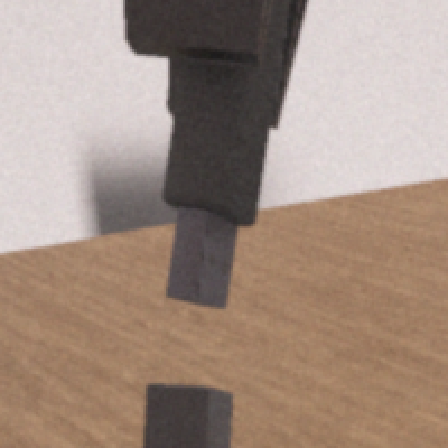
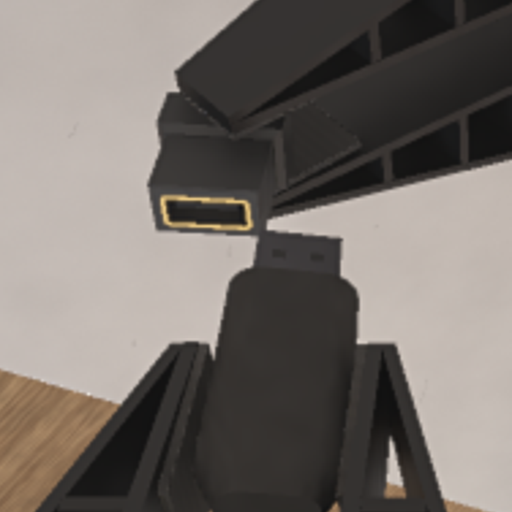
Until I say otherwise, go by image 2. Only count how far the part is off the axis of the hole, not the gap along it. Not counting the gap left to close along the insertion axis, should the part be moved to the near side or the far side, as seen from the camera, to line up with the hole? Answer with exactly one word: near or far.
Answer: far
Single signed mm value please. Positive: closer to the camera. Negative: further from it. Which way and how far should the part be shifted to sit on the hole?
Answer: -8
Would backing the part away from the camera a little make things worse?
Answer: No
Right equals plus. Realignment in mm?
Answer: -14 mm
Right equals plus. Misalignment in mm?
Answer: 14 mm
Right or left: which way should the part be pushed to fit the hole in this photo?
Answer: It should be pushed to the left.
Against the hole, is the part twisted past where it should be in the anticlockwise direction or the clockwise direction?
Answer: clockwise
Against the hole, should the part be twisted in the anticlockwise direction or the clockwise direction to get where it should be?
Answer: anticlockwise
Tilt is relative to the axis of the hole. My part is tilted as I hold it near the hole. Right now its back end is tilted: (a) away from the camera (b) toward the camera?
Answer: b
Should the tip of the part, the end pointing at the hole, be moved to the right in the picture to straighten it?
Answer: Yes
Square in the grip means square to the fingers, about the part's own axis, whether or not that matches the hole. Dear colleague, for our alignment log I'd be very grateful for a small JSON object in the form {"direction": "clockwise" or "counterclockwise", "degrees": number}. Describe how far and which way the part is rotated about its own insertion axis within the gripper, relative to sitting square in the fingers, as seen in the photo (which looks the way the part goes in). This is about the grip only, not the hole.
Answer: {"direction": "clockwise", "degrees": 10}
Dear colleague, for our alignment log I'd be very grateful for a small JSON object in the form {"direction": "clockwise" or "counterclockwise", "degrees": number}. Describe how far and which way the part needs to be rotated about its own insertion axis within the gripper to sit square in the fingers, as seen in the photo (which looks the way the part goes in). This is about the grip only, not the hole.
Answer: {"direction": "counterclockwise", "degrees": 10}
